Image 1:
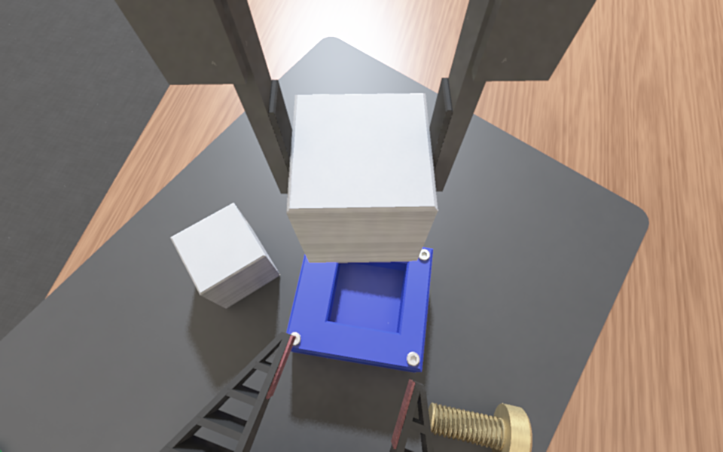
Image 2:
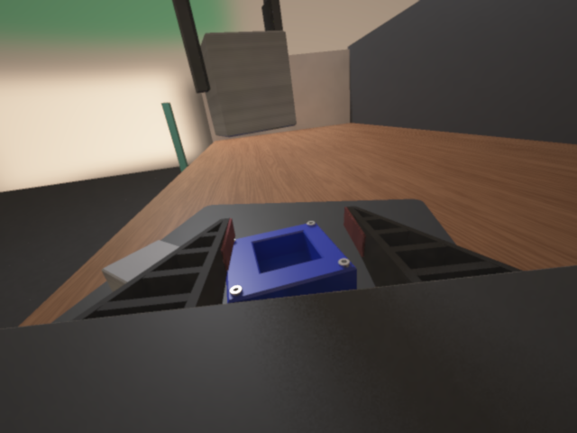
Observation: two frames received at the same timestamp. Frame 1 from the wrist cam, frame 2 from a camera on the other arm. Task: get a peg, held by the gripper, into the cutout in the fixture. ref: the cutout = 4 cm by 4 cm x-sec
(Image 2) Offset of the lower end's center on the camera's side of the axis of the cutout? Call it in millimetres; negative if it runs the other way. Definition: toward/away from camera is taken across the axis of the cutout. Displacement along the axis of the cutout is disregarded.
-11.4
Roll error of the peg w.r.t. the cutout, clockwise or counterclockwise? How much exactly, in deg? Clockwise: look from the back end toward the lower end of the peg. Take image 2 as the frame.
counterclockwise, 10°
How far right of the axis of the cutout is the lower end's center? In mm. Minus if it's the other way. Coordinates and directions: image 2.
-8.3
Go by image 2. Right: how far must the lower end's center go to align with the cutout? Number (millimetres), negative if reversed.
8.3
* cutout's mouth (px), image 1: (368, 291)
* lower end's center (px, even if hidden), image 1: (362, 214)
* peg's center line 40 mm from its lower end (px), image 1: (361, 155)
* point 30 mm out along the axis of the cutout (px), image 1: (370, 278)
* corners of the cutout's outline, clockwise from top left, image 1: (340, 252), (407, 262), (399, 333), (326, 321)
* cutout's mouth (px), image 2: (284, 248)
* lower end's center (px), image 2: (253, 131)
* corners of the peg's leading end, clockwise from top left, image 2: (217, 135), (271, 126), (294, 125), (229, 137)
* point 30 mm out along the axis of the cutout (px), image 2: (278, 208)
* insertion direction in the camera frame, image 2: [0.11, 0.91, 0.41]
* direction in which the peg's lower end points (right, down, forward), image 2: [0.14, 0.91, 0.39]
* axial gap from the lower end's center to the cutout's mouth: 77.6 mm
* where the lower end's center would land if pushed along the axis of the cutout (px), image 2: (271, 242)
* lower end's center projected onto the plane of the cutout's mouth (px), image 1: (360, 268)
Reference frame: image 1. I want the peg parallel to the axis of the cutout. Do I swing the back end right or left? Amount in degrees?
right, 1°
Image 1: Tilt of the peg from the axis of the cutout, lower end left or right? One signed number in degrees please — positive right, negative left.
1
